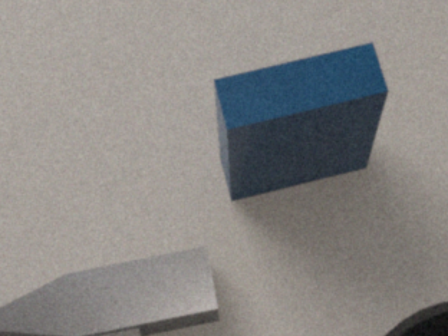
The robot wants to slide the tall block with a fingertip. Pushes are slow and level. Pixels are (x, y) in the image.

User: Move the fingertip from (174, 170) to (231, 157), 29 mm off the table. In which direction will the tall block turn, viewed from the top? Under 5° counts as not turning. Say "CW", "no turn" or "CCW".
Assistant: no turn
